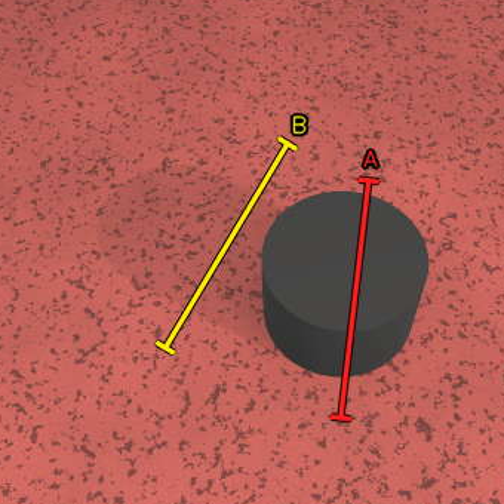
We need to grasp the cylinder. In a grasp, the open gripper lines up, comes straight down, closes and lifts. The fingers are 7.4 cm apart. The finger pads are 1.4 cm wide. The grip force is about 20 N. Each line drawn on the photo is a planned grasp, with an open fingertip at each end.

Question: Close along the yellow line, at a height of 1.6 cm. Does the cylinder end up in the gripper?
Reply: No
